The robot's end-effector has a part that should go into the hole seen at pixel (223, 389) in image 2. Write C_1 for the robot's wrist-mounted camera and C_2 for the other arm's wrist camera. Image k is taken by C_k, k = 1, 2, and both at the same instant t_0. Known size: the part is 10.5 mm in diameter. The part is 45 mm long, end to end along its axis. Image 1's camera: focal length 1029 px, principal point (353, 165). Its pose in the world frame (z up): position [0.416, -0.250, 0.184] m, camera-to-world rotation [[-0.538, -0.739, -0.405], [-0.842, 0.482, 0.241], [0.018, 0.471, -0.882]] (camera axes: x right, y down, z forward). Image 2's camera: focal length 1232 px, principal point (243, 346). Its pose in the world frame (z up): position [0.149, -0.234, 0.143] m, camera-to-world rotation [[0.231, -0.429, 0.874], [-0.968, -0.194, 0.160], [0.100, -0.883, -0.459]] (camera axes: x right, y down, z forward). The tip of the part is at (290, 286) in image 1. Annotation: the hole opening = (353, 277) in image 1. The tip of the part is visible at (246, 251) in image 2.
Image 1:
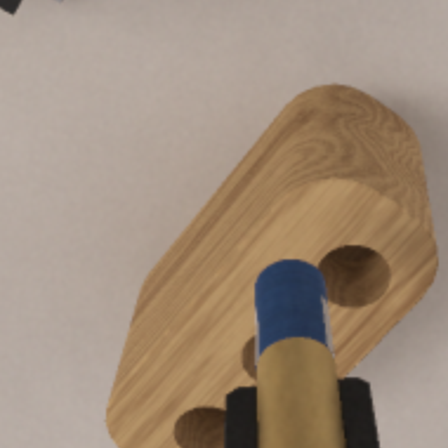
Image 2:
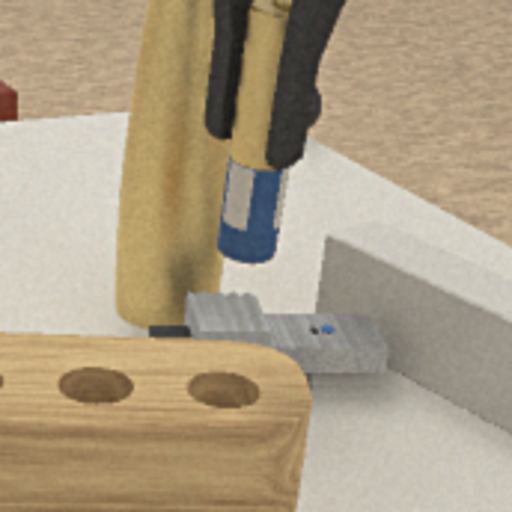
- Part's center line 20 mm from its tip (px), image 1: (296, 378)
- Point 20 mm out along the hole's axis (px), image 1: (355, 351)
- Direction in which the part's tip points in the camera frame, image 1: [-0.10, -0.50, 0.86]
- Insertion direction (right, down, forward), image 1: [-0.02, -0.47, 0.88]
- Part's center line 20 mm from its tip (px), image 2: (261, 147)
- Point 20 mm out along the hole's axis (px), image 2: (234, 285)
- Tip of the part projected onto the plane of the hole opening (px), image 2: (235, 349)
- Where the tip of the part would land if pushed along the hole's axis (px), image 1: (294, 217)
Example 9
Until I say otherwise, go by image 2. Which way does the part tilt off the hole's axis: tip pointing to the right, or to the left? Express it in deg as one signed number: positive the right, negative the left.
-2
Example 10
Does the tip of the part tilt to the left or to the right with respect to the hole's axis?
Left
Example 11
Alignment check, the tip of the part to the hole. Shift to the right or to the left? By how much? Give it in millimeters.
1.3 mm left
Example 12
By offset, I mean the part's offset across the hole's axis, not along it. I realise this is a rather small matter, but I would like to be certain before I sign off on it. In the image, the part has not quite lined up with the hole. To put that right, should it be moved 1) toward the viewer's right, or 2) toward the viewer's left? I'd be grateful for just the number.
2
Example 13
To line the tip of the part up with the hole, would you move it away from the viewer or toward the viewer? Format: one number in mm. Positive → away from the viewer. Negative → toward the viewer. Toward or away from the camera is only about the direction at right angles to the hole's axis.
-15.3
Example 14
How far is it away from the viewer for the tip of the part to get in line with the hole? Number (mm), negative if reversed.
-15.3
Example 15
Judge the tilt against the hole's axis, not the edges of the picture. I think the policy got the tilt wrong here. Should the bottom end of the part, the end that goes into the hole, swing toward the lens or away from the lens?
toward
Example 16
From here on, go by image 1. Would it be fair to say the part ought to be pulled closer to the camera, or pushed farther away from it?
pushed
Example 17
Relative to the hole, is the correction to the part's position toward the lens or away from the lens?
Away from the lens
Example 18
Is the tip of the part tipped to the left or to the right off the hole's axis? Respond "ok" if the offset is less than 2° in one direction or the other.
Left
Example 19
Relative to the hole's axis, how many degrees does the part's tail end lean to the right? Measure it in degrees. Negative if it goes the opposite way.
5
